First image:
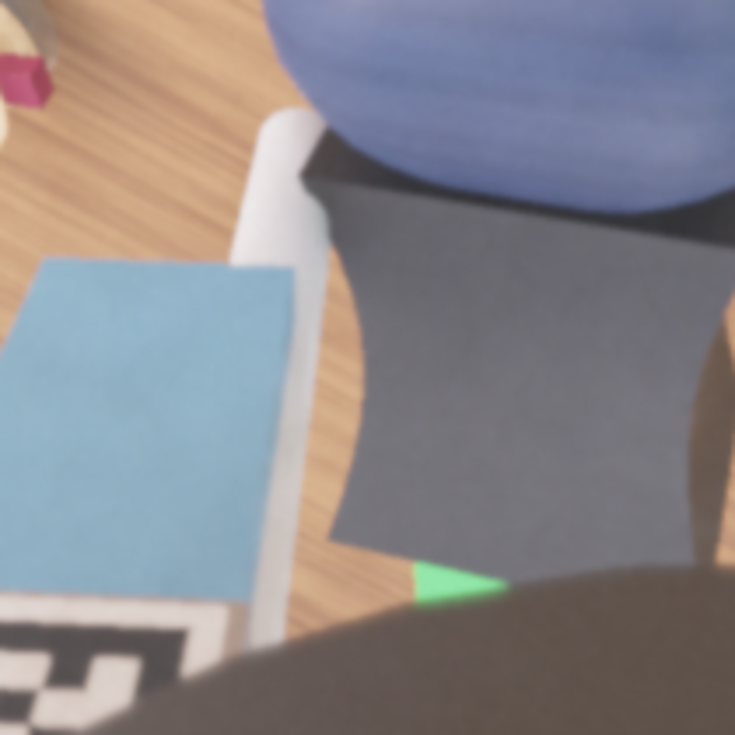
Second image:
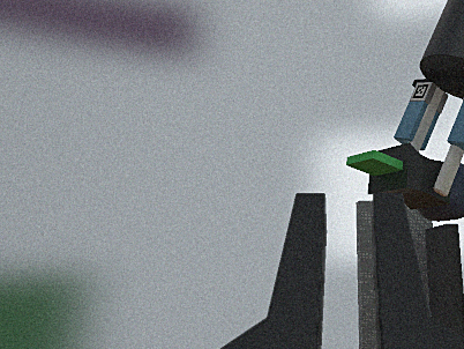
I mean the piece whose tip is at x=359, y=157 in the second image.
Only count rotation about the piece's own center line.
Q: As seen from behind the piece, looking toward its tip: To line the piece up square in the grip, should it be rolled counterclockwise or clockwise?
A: counterclockwise
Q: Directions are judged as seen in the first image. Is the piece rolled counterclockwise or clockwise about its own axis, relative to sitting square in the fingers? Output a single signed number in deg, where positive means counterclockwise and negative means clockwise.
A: -15.6
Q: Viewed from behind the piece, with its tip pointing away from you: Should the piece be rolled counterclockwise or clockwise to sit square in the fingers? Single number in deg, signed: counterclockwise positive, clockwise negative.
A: 15.6
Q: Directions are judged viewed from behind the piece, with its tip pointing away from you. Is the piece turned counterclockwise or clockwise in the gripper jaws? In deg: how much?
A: clockwise, 15.6°
